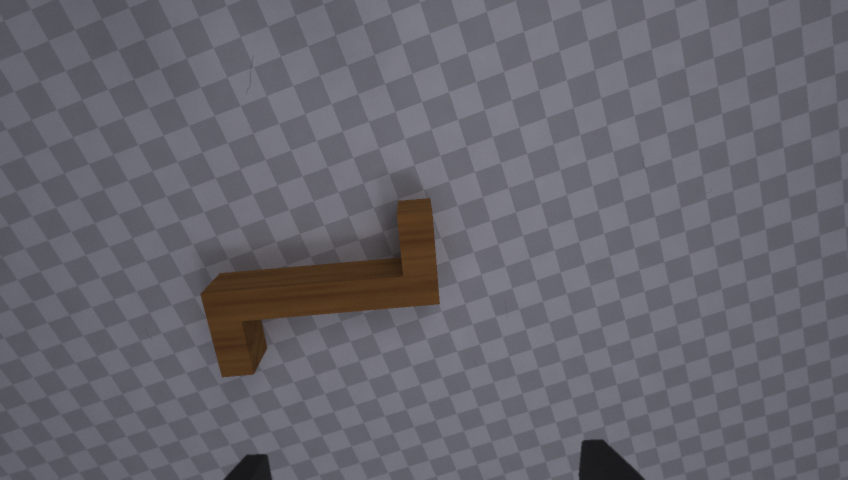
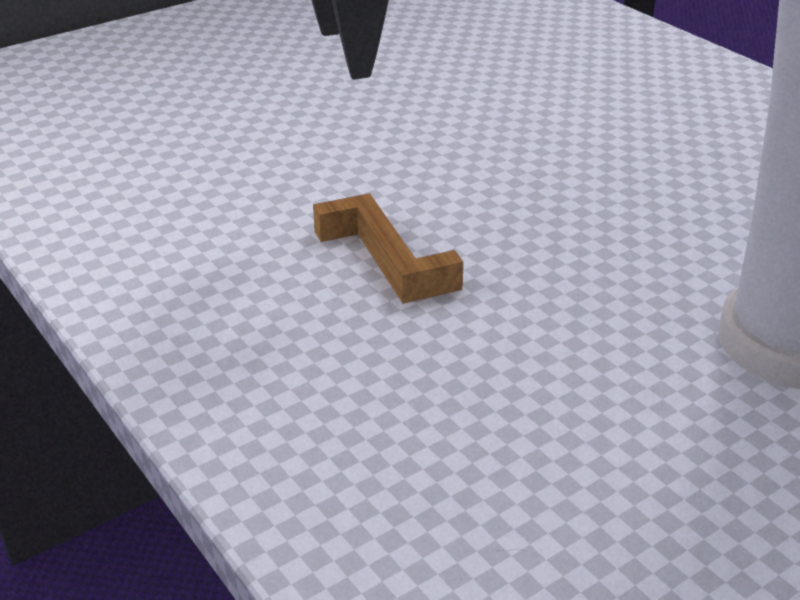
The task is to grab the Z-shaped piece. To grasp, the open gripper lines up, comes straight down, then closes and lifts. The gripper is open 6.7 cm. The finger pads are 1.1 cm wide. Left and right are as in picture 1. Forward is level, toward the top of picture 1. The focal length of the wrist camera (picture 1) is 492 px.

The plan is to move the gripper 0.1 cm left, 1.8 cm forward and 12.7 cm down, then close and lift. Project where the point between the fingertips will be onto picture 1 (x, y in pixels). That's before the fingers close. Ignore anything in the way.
[415, 217]

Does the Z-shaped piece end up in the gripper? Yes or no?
Yes
